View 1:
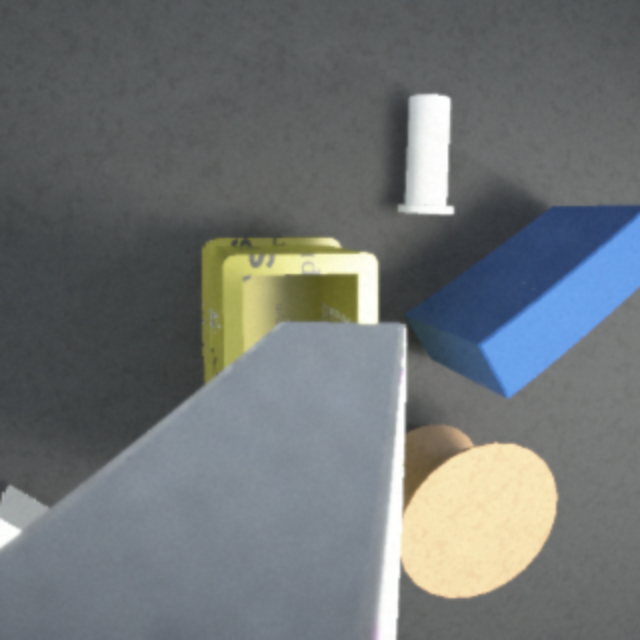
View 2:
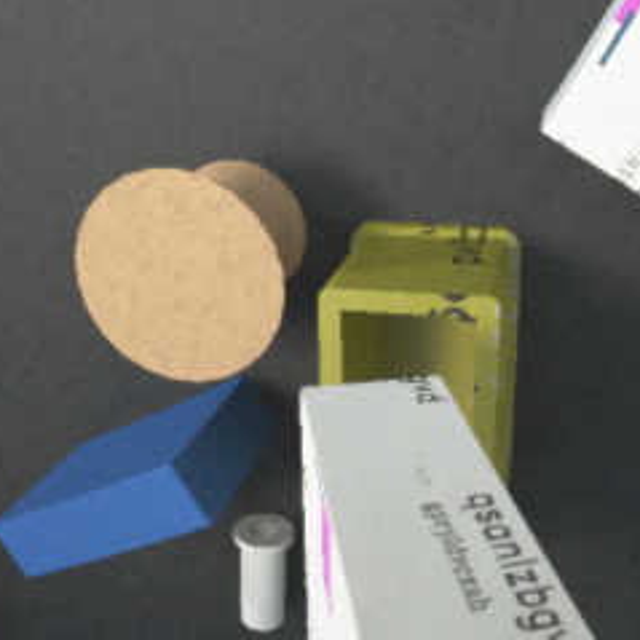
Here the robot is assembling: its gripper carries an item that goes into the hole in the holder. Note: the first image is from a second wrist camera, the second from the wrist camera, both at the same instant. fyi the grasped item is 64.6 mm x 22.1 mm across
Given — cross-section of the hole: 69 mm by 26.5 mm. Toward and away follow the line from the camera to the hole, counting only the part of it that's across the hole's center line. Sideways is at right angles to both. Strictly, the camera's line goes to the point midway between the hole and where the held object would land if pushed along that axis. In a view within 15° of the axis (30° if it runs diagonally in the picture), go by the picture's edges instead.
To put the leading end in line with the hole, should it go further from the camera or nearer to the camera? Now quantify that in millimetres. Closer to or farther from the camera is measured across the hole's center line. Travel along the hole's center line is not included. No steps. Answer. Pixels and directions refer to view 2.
Further, 3.2 mm
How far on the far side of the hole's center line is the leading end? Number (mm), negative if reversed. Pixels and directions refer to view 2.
-3.2
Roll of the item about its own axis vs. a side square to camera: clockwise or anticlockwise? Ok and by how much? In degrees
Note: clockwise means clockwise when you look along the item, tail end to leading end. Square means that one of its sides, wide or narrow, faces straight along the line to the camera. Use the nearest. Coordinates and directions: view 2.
Clockwise, 12.5°
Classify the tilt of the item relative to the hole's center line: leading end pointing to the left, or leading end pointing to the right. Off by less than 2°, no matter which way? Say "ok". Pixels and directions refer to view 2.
Left
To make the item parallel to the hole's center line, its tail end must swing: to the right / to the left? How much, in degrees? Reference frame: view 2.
Left, 21.1°
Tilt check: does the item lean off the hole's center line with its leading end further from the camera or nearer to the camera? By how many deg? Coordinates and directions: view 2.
Further, 6.0°
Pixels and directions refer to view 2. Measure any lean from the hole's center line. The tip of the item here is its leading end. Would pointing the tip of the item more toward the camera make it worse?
No
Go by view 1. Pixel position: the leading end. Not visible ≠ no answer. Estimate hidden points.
[342, 490]
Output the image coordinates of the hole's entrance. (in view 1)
[302, 421]
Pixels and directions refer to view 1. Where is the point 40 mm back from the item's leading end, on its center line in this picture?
[308, 607]
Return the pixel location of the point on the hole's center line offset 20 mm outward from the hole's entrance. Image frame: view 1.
[324, 451]
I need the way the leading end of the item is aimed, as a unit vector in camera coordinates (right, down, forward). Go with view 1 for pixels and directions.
[0.14, 0.07, 0.99]
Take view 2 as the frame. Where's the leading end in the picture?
[370, 541]
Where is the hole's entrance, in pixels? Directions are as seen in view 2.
[405, 464]
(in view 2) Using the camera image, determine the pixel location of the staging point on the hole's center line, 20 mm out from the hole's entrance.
[386, 518]
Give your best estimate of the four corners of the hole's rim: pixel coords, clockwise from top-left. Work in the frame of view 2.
[340, 309], [476, 316], [462, 594], [343, 582]
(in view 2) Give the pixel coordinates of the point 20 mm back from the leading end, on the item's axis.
[391, 613]
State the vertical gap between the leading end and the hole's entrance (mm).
32.1 mm
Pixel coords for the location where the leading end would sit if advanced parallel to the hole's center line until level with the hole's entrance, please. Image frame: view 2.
[404, 450]
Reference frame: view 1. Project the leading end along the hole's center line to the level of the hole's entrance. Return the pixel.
[304, 435]
